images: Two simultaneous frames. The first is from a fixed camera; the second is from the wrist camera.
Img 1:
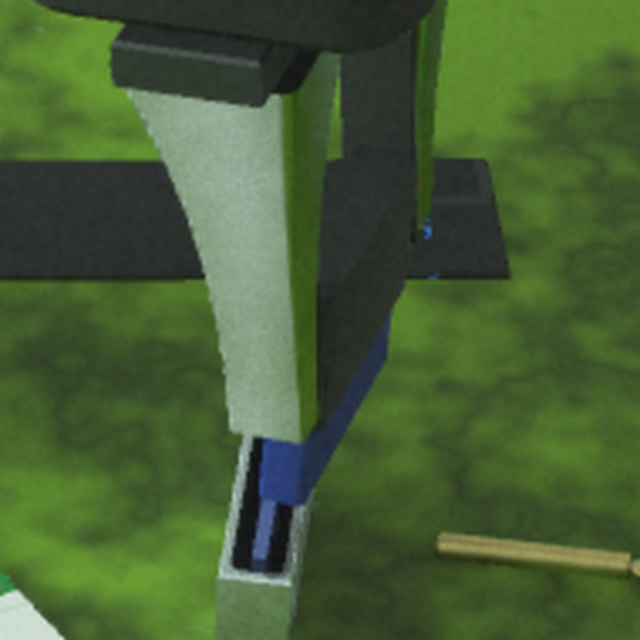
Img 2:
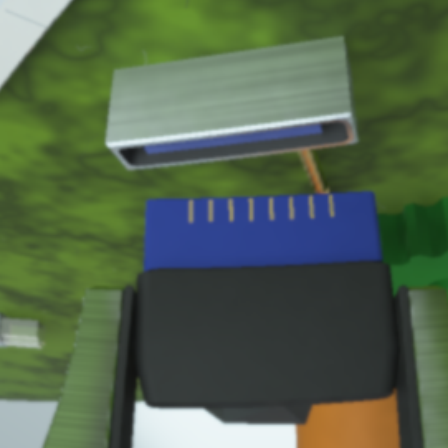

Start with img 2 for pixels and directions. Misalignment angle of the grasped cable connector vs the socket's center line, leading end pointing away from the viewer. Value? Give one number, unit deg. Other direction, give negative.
-1
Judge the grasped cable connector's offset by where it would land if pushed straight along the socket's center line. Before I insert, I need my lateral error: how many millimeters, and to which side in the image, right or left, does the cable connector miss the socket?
4.4 mm, right
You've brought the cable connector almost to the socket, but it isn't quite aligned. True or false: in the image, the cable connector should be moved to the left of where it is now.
True
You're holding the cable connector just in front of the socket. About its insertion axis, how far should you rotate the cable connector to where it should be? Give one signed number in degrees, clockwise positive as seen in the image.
-13°
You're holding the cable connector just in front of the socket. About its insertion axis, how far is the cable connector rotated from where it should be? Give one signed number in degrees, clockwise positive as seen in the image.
+13°
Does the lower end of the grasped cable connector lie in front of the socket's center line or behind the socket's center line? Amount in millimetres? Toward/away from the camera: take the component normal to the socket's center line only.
4.8 mm behind
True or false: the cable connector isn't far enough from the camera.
False
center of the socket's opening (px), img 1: [271, 483]
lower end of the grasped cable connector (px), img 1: [323, 426]
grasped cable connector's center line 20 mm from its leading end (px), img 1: [337, 293]
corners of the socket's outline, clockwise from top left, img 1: [260, 396], [311, 401], [283, 576], [229, 570]
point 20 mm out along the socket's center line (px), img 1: [281, 354]
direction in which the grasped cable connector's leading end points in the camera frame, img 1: [-0.02, 0.80, 0.60]
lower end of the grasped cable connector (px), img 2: [260, 202]
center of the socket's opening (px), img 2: [231, 145]
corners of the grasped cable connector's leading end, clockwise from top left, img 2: [145, 198], [375, 189], [370, 204], [150, 212]
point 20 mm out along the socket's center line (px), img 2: [230, 271]
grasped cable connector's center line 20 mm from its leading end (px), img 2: [266, 330]
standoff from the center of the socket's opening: 7.4 mm
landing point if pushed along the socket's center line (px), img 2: [259, 160]
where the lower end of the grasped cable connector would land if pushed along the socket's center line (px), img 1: [320, 473]
